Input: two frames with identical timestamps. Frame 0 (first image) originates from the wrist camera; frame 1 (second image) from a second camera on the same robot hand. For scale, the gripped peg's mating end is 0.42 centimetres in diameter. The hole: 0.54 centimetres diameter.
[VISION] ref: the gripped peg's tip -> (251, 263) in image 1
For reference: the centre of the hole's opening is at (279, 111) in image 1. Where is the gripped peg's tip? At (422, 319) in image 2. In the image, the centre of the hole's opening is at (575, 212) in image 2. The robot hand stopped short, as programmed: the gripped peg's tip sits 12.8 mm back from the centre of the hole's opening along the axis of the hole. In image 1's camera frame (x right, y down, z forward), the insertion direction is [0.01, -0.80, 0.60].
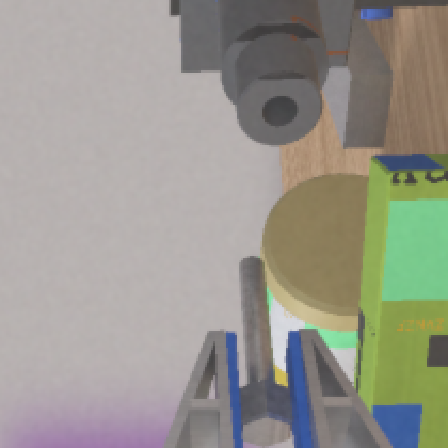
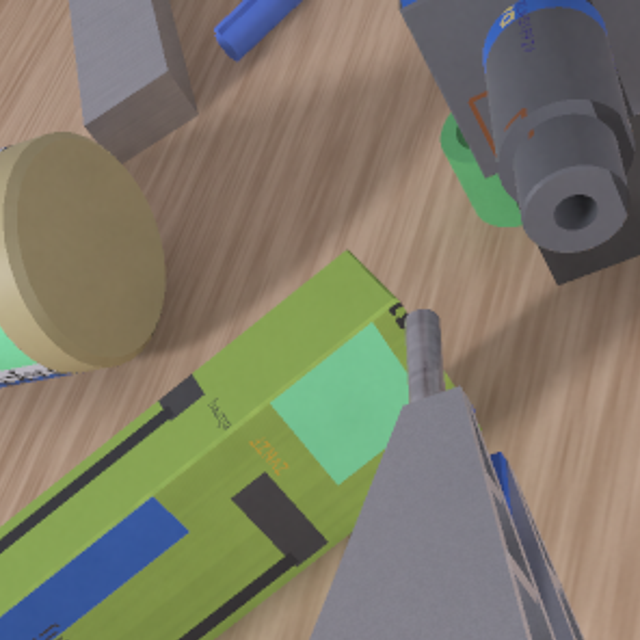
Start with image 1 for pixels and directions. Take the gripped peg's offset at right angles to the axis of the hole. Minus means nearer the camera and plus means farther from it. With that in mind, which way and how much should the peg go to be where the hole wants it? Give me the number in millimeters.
-18.4 mm
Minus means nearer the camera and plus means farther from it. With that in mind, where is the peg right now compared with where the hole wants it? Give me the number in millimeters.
+18.4 mm
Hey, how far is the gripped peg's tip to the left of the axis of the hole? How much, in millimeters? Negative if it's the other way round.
+6.8
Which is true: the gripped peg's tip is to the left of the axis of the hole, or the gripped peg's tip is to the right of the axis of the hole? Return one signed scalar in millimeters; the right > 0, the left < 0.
-6.8
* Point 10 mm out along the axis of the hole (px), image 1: (285, 152)
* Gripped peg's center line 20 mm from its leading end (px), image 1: (259, 359)
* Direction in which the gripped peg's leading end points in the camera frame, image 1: [0.01, -0.80, 0.60]
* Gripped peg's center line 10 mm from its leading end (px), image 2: (426, 380)
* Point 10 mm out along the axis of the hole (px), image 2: (586, 268)
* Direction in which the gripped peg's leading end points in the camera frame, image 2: [0.01, -0.80, 0.60]
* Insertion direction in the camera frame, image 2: [0.01, -0.80, 0.60]
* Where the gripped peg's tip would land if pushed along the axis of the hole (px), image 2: (417, 247)
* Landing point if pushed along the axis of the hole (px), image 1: (246, 210)
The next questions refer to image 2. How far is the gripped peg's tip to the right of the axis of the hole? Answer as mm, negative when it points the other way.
-19.5
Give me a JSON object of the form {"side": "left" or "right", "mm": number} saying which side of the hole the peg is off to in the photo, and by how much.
{"side": "left", "mm": 19.5}
